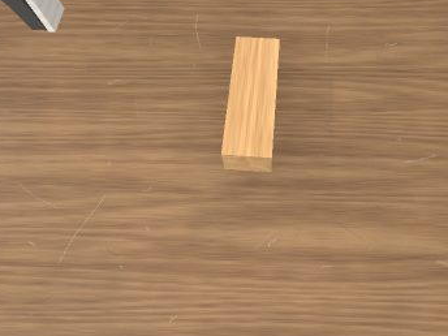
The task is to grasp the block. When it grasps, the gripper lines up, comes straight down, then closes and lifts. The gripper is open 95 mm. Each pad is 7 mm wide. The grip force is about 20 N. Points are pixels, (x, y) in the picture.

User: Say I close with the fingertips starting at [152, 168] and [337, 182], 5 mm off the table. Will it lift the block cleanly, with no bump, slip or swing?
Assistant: No.
